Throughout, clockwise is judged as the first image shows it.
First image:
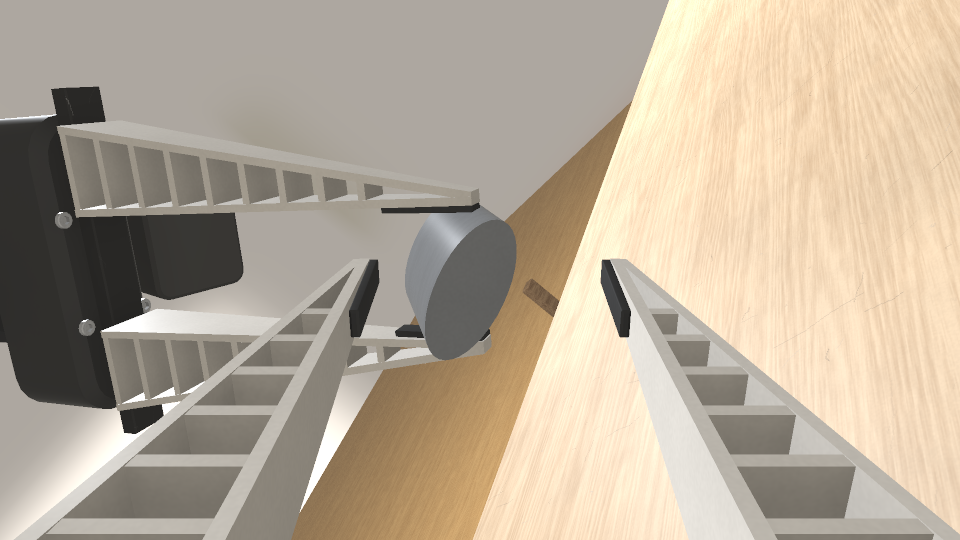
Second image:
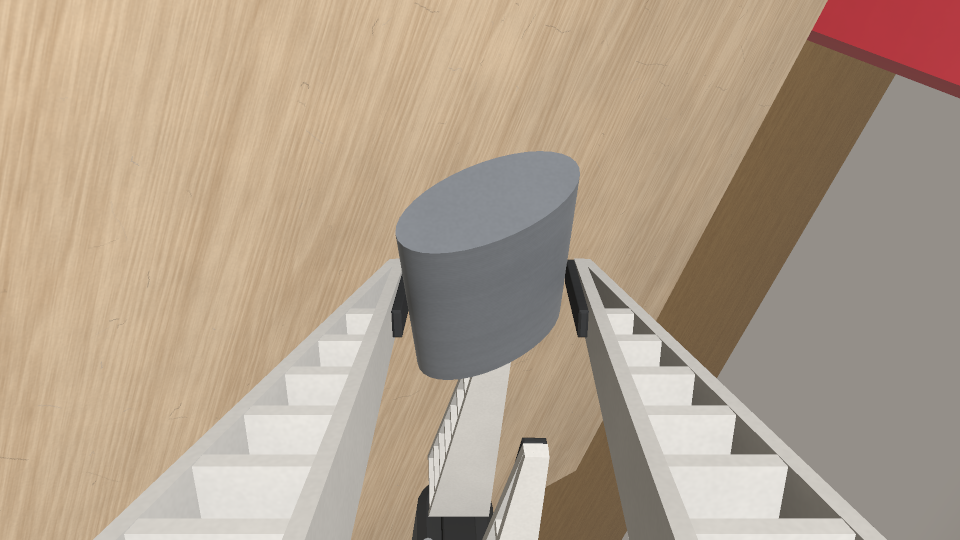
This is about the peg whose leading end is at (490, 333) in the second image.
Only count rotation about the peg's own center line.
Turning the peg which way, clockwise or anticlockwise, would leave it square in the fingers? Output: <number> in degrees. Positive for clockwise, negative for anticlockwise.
-30
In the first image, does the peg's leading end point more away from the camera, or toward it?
Toward
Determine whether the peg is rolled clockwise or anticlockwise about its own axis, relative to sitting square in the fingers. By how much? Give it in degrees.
Clockwise, 30°
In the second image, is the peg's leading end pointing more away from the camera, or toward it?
Away
